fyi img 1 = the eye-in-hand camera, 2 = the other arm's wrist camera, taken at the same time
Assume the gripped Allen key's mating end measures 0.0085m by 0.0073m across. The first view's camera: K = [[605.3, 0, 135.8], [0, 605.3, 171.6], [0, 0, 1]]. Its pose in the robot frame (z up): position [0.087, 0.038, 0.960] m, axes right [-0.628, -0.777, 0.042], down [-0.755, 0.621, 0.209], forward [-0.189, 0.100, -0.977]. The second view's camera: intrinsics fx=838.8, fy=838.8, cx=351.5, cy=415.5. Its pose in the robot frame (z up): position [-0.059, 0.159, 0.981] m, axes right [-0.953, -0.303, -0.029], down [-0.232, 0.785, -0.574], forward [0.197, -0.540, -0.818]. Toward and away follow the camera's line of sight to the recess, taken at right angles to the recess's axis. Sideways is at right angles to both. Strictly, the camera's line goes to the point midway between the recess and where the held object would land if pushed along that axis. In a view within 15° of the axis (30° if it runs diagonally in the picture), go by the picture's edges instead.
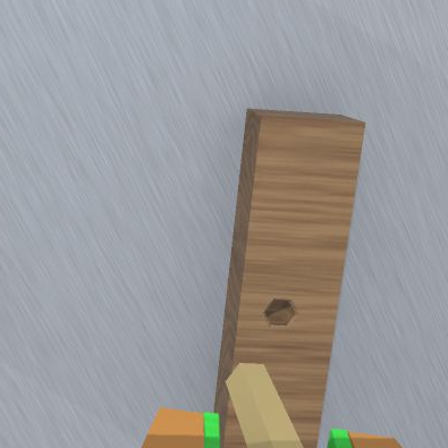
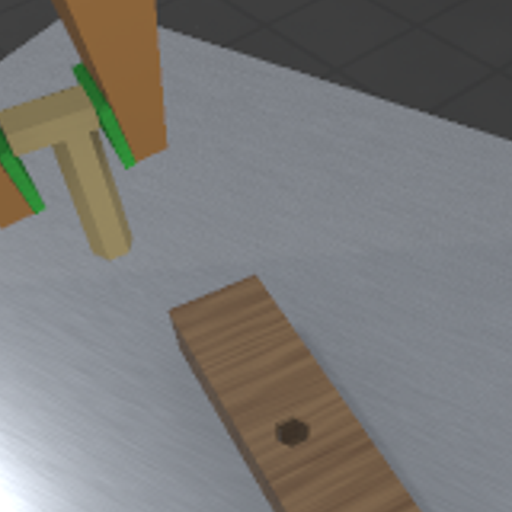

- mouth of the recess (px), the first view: [280, 314]
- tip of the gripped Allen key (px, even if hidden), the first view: [248, 381]
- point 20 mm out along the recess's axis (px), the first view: [302, 348]
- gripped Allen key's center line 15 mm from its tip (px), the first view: [270, 435]
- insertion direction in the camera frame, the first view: [-0.04, -0.21, 0.98]
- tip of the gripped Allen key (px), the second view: [113, 247]
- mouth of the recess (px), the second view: [292, 431]
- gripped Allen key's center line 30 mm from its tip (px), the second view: [67, 117]
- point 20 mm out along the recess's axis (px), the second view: [285, 384]
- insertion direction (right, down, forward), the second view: [0.03, 0.57, 0.82]
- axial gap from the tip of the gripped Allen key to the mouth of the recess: 64 mm
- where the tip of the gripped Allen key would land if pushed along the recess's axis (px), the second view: [177, 428]
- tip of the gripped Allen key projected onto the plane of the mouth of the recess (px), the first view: [197, 255]

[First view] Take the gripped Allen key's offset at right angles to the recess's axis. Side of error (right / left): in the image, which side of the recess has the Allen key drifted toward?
Left

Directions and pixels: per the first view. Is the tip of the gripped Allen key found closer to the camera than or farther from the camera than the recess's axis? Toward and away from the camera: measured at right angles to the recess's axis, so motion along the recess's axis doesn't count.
closer

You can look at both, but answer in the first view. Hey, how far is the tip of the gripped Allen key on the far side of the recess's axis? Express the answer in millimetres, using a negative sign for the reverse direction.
-28

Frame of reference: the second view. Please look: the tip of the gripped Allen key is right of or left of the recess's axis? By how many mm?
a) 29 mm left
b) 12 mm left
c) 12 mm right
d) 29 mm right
a

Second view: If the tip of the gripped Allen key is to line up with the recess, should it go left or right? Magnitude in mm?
right, 29 mm
